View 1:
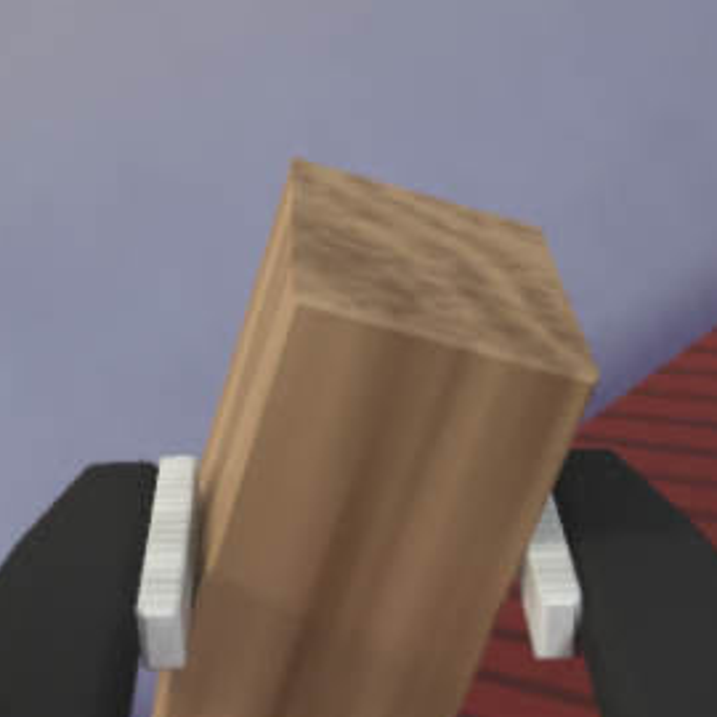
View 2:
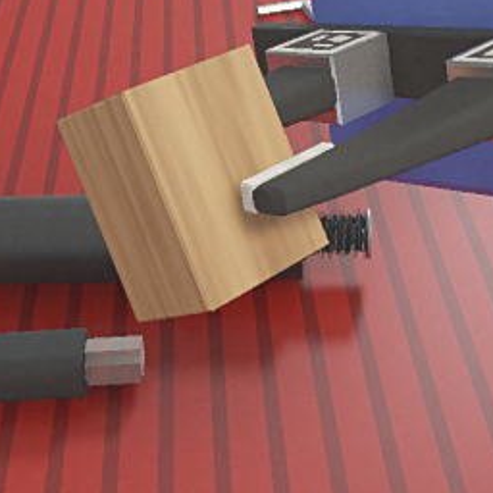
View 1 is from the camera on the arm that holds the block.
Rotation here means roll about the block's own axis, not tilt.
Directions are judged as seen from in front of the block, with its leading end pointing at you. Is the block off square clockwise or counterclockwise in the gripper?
counterclockwise
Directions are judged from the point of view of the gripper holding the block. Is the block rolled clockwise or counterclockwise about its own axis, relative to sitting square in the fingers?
clockwise
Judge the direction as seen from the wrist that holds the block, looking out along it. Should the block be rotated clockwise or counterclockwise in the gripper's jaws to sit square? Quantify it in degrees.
counterclockwise, 18°
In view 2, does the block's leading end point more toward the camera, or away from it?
toward
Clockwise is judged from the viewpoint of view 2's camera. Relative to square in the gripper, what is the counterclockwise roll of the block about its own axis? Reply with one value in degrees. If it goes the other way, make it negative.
18
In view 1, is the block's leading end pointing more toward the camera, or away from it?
away
